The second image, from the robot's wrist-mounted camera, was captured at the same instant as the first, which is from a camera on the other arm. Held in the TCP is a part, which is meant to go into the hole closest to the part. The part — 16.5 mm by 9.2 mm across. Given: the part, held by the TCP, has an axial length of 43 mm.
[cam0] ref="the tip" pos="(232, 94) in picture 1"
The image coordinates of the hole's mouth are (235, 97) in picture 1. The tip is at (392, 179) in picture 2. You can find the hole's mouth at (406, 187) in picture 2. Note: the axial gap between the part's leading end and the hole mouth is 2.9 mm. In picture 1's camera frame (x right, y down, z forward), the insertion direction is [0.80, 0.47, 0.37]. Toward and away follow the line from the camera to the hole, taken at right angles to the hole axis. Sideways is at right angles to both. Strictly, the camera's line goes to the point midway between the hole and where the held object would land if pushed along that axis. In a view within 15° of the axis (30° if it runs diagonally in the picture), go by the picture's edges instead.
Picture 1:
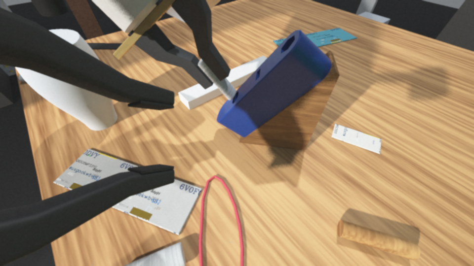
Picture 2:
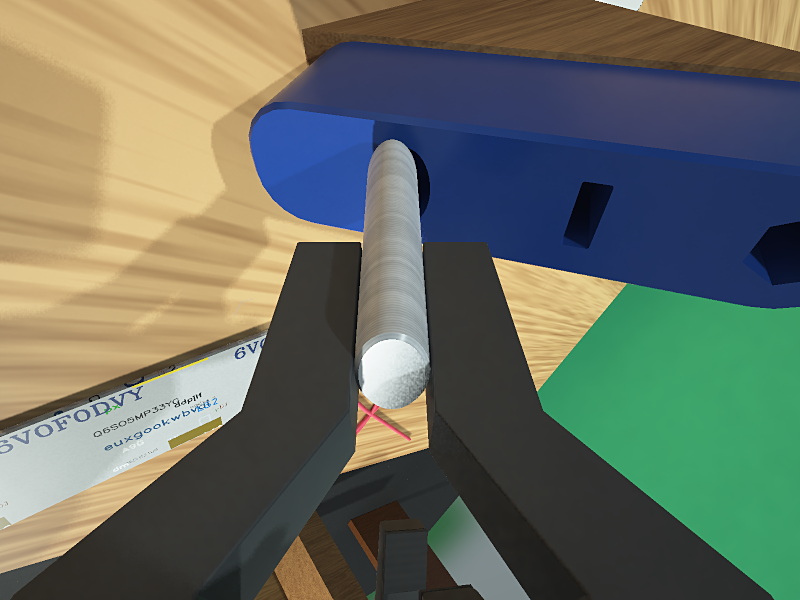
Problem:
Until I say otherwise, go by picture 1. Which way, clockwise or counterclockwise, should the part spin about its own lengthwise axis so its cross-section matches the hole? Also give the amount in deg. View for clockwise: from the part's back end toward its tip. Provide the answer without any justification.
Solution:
counterclockwise, 1°
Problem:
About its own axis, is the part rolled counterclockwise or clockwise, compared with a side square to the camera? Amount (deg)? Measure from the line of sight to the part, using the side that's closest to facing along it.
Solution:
Can't tell exactly from this view: probably between 54° clockwise and 26° clockwise. A closer look or another angle would help.
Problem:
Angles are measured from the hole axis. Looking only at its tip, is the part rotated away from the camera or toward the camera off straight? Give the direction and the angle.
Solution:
Away from the camera, 11°
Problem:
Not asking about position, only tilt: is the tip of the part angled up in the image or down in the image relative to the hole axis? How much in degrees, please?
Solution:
down, 14°
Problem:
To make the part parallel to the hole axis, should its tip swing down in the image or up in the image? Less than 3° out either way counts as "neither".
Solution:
up
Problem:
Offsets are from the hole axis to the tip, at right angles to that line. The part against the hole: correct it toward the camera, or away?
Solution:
toward the camera
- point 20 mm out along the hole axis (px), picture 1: (218, 85)
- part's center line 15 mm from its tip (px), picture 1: (222, 83)
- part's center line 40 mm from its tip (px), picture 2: (392, 358)
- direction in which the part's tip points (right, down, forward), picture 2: [0.00, -0.74, 0.67]
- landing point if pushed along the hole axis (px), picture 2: (396, 171)
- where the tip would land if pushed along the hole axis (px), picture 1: (234, 96)
